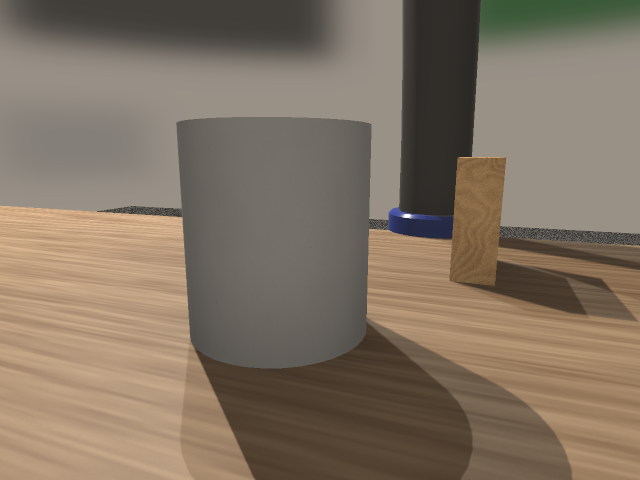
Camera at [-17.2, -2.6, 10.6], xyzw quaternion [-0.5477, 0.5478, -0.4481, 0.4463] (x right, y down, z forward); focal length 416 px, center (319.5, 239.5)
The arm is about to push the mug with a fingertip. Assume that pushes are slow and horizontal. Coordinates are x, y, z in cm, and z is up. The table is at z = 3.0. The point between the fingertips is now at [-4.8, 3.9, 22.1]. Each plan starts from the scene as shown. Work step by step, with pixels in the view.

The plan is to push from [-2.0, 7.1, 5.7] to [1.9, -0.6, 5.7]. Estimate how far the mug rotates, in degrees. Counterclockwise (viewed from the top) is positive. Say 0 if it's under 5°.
Center of mass: [278, 241]
Path: [65, 286] to [277, 261]
Looking along the push, its line passes 0.7 cm left of the center of mass.
Pushing on the left turns it clockwise.
Answer: -16

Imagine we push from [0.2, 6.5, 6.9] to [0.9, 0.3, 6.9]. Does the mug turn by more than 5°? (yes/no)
Center of mass: [278, 241]
Path: [106, 242] to [254, 239]
Looking along the push, its line passes 0.1 cm right of the center of mass.
That leaves almost no lever to turn it.
Answer: no

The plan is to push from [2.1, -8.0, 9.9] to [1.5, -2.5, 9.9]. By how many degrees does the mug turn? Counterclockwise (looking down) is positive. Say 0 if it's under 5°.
Center of mass: [278, 241]
Path: [438, 170] to [318, 170]
Looking along the push, its line passes 0.1 cm right of the center of mass.
That leaves almost no lever to turn it.
Answer: 0
